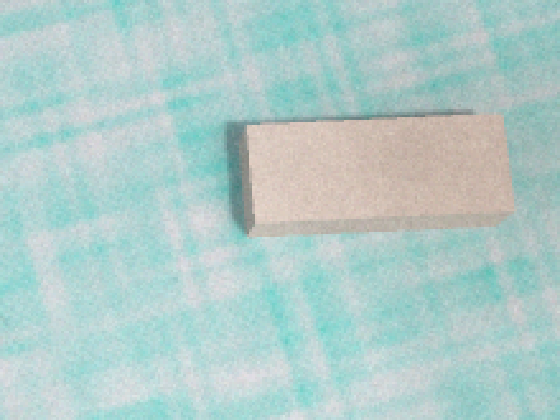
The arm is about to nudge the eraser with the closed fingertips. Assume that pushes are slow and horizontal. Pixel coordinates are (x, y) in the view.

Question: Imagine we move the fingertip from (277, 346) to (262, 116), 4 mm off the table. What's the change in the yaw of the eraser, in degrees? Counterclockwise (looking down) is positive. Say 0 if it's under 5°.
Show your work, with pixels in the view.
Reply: In the view, it goes mostly up.
The center of mass is at (372, 176).
The push's line passes left of the center of mass.
Pushing up, left of the center of mass, turns it clockwise.
Answer: -49
